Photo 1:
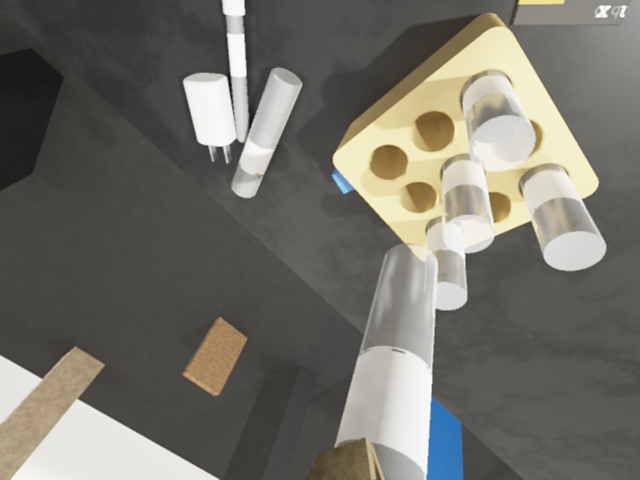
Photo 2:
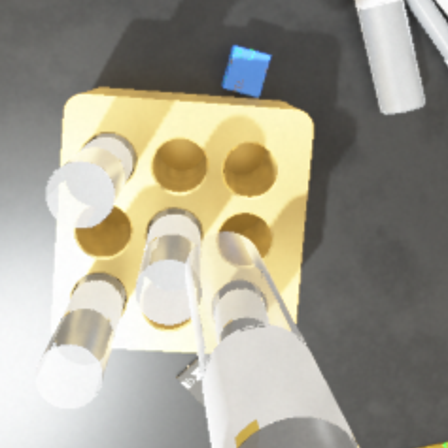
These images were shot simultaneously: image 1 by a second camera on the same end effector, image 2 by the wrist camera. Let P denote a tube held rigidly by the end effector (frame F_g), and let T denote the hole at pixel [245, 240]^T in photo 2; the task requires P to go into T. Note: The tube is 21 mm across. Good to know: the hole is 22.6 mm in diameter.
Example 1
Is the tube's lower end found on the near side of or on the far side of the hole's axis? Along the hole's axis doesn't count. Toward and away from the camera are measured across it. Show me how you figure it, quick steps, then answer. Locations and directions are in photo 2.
Photo 2: tip at (223, 267), hole at (245, 240)
Photo 1: tip at (410, 263), hole at (432, 133)
Let g be the gap along the axis, d the offset away from photo 2's camera, and s the offset to the right in photo 2
s ≈ -9.0 mm
In photo 2 it looks 5.4 mm out along the axis: 0.33 g + 0.94 d + 0.05 s = 5.4
In photo 1 it looks 49.8 mm out along the axis: 0.37 g - 0.74 d - 0.56 s = 49.8
Solving: g = 78.4 mm, d = -21.3 mm
Answer: Near side
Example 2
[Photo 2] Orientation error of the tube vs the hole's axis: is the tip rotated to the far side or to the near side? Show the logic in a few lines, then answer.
If it were straight, the tube would be seen about 21° from end-on
It's seen about 24° from end-on
Its tail end leans 24 - 21 = 3° to the far side, so its tip points to the near side
Answer: Near side
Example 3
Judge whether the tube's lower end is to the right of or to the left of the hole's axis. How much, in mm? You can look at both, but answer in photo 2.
Left, 9.0 mm
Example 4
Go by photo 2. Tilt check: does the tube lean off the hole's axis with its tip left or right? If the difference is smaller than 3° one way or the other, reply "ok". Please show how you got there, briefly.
Tip at (223, 267)
50 mm back along its center line: (258, 376)
If it were straight, that would be at (237, 369)
The difference has a component of 18.9 px right
At about 5.42 px/mm, that's 18.9 / 5.42 = 3.5 mm
Its tail end leans asin(3.5 / 50) = 4° that way, so its tip points left
Answer: Left
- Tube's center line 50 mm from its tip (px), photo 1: (393, 368)
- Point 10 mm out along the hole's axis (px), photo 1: (431, 140)
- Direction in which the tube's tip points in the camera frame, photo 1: [0.30, -0.56, 0.77]
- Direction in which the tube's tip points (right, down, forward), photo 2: [-0.12, -0.10, 0.99]
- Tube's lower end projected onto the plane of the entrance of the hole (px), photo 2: (213, 196)
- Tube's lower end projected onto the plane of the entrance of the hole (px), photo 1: (420, 171)
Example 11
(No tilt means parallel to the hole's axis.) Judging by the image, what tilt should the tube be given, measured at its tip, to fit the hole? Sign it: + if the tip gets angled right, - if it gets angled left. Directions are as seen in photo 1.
-2°
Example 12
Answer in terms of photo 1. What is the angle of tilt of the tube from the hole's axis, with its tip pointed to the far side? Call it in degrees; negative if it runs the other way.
+5
